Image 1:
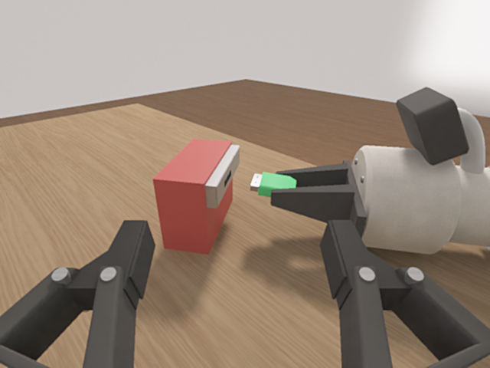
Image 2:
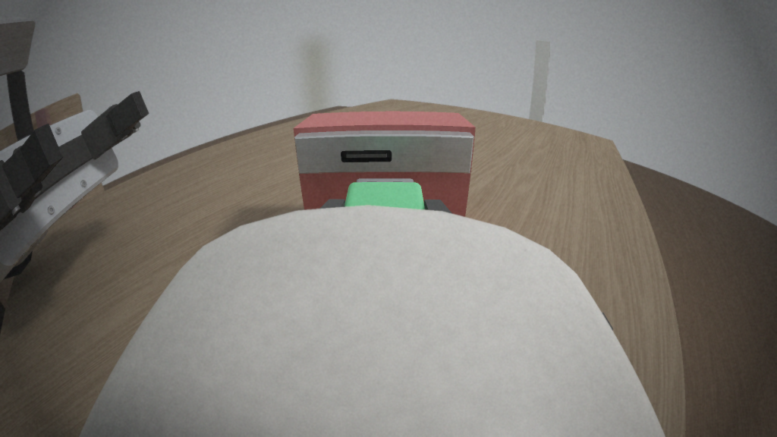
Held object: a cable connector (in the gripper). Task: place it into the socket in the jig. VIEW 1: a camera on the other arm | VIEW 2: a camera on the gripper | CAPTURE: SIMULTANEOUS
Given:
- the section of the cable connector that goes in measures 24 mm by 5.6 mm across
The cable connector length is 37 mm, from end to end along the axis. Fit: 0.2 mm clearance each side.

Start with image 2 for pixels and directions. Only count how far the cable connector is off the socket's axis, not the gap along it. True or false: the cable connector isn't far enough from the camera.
False
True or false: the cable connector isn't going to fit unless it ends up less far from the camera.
True
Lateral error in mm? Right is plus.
10.1 mm
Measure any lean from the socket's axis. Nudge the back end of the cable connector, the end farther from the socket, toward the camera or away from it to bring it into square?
Toward the camera
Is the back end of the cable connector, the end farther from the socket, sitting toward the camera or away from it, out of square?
Away from it
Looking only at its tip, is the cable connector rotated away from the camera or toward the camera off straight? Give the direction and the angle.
Toward the camera, 5°
